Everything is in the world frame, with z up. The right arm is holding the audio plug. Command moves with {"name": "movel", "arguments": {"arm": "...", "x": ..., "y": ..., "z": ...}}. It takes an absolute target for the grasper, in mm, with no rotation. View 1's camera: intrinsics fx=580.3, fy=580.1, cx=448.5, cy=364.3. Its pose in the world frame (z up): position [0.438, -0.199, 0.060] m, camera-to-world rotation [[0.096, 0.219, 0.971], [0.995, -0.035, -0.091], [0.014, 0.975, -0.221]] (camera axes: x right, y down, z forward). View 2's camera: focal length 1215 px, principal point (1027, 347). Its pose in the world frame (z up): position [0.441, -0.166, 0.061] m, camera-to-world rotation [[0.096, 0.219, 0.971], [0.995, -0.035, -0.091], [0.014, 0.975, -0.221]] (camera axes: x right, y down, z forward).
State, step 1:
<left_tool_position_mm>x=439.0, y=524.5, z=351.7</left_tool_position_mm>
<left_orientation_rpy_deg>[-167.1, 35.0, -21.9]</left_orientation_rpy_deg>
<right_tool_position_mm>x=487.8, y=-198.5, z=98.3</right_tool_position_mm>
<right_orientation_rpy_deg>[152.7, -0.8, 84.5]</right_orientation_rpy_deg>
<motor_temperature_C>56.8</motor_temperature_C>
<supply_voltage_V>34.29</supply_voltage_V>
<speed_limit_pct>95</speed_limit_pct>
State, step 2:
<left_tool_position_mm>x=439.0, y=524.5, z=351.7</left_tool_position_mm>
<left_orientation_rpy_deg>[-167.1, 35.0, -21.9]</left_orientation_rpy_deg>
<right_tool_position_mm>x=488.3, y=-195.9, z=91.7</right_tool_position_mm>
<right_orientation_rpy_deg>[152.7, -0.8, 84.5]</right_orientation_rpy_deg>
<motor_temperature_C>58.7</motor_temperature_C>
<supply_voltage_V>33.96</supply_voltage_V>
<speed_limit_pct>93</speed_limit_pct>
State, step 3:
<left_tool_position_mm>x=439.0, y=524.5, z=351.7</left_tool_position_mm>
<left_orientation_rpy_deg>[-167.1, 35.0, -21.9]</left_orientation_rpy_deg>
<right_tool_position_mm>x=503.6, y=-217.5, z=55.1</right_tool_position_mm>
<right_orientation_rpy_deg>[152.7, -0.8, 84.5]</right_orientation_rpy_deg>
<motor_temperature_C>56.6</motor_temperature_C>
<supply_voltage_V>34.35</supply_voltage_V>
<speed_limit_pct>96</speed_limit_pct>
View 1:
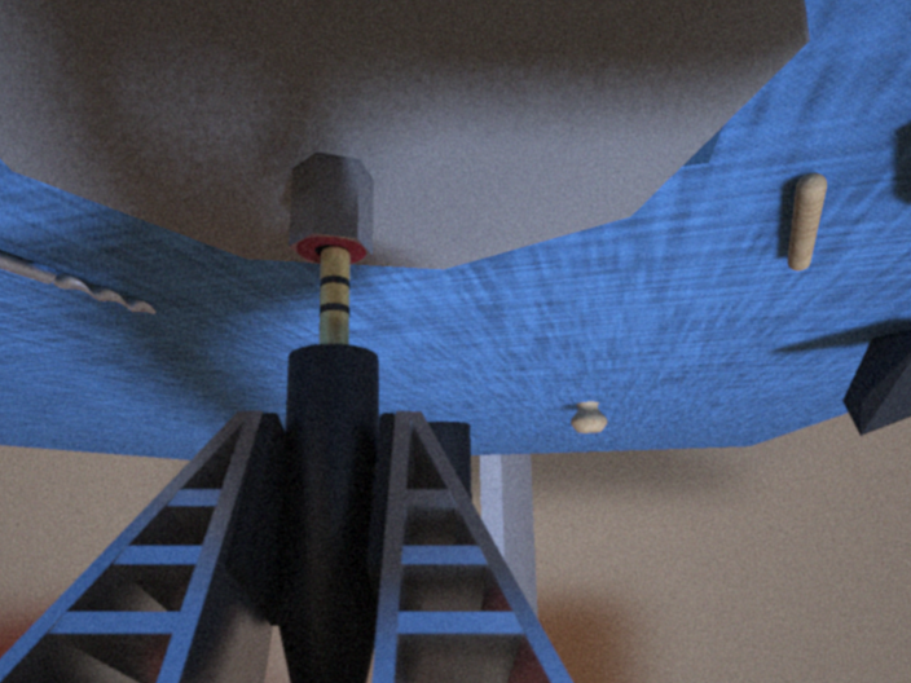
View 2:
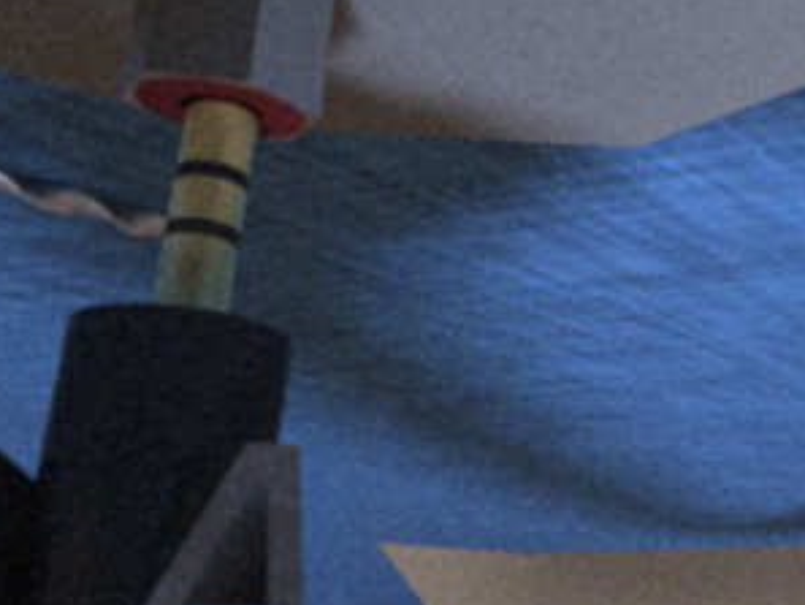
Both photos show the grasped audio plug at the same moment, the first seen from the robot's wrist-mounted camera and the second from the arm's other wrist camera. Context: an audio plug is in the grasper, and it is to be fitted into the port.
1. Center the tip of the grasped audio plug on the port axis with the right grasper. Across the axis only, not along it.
{"name": "movel", "arguments": {"arm": "right", "x": 504.2, "y": -218.2, "z": 55.1}}
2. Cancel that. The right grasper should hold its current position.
{"name": "movel", "arguments": {"arm": "right", "x": 503.6, "y": -217.5, "z": 55.1}}
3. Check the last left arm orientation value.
[-167.1, 35.0, -21.9]
